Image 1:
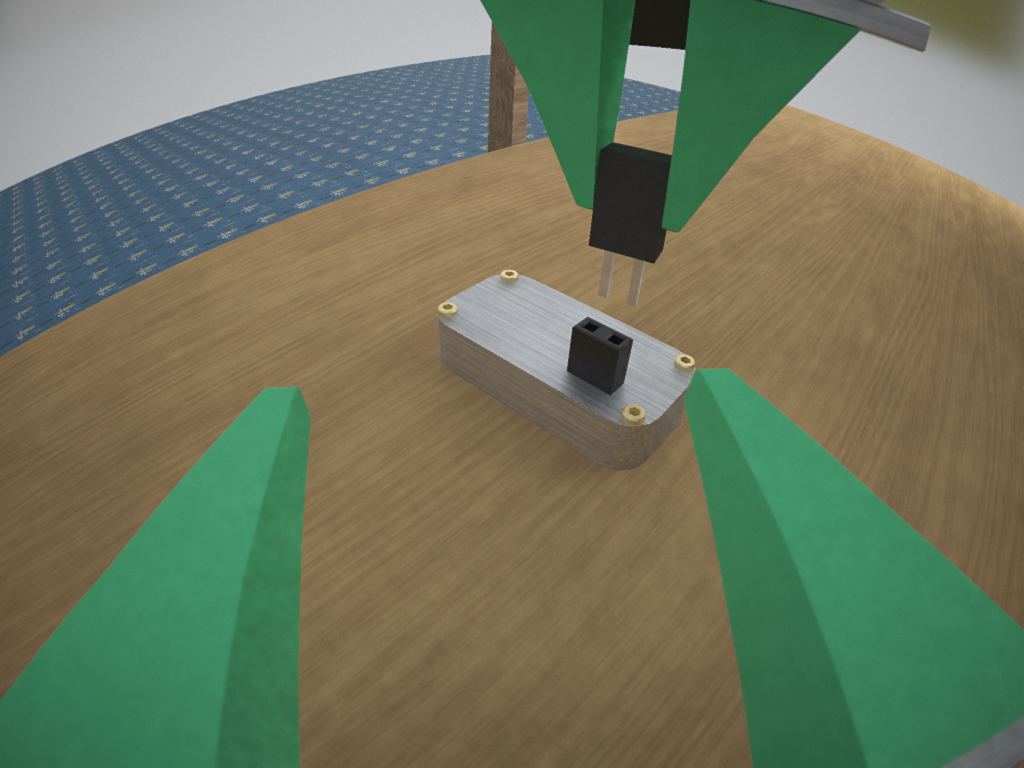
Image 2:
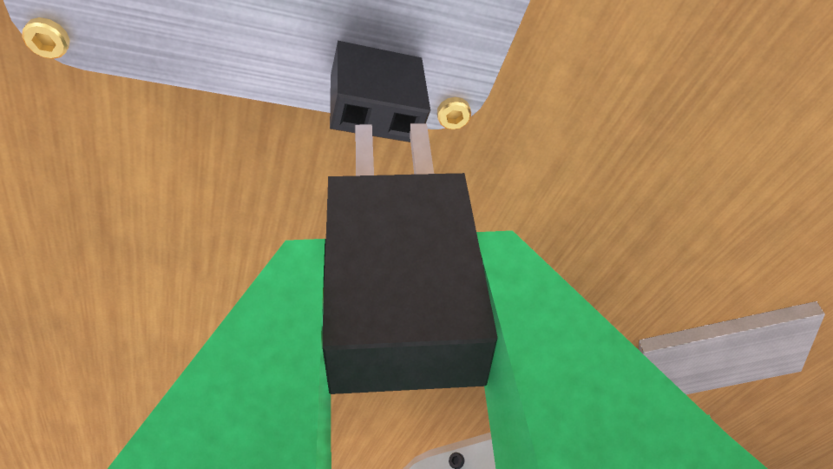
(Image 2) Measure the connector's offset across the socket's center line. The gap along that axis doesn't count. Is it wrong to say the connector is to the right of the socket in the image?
No

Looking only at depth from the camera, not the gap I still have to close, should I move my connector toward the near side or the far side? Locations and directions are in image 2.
Toward the far side.

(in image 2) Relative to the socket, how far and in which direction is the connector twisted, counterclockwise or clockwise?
It's twisted 14° counterclockwise.

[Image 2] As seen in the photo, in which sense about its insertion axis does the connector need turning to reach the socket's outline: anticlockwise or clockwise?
clockwise

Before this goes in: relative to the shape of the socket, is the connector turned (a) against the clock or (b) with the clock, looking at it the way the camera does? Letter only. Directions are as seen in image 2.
a

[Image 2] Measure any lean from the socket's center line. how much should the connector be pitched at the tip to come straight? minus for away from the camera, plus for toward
+2°

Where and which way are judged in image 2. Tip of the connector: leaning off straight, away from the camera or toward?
Away

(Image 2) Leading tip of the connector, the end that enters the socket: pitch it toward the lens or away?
Toward the lens
